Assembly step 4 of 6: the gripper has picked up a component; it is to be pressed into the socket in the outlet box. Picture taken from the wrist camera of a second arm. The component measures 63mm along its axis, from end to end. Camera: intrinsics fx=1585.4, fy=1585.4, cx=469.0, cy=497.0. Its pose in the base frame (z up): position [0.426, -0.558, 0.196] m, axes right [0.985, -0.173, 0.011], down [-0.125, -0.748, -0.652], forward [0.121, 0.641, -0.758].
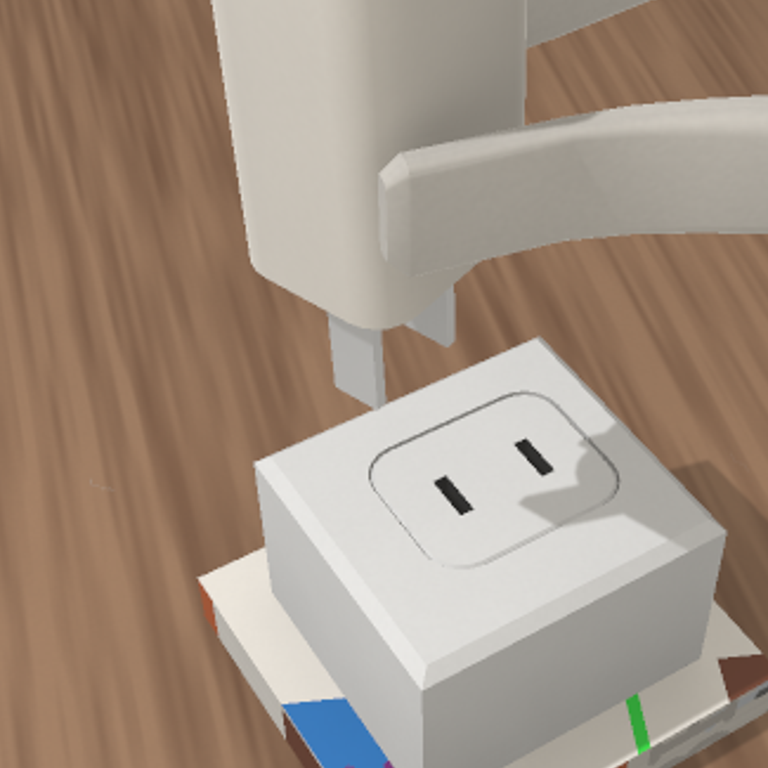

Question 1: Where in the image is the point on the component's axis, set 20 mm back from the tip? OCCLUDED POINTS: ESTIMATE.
[387, 231]
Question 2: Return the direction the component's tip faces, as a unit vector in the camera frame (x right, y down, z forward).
[0.01, 0.65, 0.76]
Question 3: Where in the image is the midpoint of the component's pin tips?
[396, 365]
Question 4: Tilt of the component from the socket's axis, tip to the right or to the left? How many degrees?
Right, 1°
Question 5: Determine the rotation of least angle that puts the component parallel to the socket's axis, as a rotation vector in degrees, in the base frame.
[0, 1, 0]
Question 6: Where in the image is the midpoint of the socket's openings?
[494, 476]
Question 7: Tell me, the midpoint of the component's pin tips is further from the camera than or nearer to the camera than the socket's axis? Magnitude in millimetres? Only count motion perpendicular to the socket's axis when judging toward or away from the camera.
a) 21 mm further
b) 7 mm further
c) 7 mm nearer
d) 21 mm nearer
c
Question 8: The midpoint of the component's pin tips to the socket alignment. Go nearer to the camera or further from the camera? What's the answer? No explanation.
Further
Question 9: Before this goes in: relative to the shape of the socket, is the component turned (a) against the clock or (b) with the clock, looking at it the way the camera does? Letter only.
a
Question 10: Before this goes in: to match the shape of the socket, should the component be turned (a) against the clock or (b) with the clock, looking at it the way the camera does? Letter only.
b
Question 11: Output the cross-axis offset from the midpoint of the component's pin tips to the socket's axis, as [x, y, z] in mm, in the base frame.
[13.1, 5.1, 0.0]
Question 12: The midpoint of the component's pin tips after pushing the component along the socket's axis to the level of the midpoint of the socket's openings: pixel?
[401, 517]
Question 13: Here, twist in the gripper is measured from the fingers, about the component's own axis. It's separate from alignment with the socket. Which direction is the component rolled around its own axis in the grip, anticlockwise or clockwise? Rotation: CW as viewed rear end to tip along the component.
Anticlockwise
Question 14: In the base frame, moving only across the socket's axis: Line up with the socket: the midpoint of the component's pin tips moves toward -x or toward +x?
+x
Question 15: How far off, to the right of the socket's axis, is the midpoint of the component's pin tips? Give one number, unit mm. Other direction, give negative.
-12
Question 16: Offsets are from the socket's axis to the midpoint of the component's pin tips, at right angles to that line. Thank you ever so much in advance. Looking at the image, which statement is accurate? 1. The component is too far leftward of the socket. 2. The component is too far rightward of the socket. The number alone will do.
1
